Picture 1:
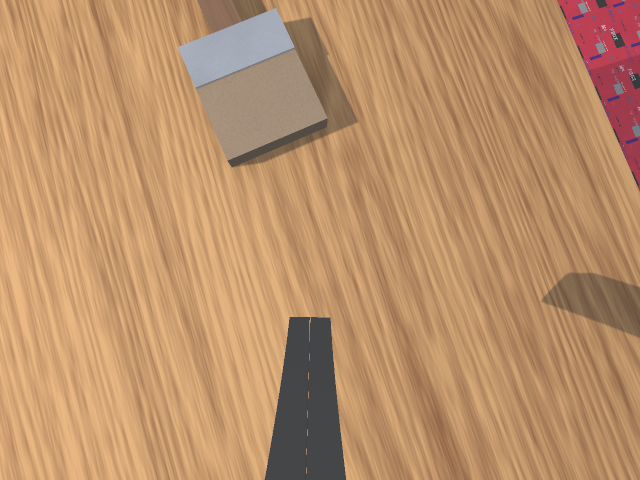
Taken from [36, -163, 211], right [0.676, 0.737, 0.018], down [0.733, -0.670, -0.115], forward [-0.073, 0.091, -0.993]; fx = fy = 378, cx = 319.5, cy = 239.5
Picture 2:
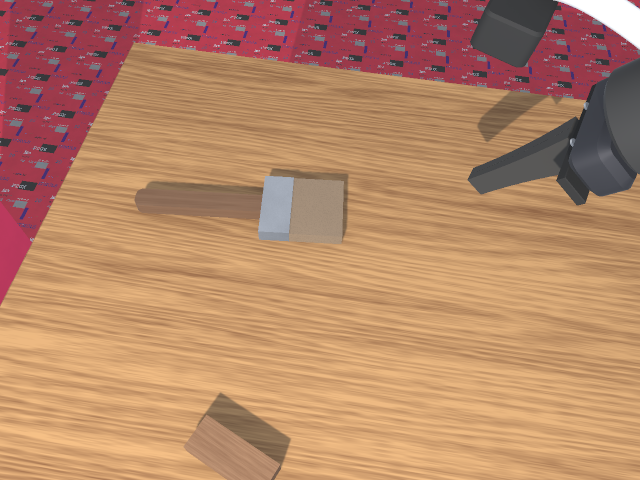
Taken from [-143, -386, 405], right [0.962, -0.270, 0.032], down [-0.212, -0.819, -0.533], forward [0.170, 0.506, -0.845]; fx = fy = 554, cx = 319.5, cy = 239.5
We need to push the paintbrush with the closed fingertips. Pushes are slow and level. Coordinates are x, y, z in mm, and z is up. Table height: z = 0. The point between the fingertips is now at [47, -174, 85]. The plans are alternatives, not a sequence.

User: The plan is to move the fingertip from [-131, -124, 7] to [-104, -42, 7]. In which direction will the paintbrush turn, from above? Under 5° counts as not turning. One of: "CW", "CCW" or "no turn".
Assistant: CW

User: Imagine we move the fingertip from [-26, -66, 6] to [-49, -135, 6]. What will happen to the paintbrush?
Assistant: It slides, and turns clockwise by about 25° (seen from above).

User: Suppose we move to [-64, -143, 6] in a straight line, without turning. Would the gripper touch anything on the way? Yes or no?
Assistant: Yes

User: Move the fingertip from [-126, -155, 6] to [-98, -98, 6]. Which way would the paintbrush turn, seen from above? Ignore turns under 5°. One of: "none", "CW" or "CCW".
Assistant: none

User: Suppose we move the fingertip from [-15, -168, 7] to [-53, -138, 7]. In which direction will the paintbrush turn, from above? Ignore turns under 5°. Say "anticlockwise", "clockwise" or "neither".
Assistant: neither

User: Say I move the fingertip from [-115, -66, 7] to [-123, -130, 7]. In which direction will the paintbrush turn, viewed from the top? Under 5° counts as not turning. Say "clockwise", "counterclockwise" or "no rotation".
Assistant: counterclockwise

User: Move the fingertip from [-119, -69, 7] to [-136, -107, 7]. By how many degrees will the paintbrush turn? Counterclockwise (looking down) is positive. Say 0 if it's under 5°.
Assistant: 25

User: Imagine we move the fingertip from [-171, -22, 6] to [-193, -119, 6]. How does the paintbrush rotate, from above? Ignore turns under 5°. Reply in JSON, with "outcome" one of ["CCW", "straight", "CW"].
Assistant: {"outcome": "CCW"}

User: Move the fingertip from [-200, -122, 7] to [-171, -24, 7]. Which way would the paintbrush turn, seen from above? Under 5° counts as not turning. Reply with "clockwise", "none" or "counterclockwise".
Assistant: clockwise

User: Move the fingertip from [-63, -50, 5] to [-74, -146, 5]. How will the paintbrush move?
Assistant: It slides, and turns clockwise by about 40° (seen from above).

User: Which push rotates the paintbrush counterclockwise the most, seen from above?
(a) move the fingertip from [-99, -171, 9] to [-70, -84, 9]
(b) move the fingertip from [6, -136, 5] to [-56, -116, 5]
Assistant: (a)

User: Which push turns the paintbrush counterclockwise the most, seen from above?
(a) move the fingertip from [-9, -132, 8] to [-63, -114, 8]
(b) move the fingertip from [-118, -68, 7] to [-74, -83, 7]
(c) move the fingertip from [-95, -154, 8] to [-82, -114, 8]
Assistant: (c)

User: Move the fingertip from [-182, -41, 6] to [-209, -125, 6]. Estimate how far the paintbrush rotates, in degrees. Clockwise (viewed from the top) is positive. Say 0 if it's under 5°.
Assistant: -34
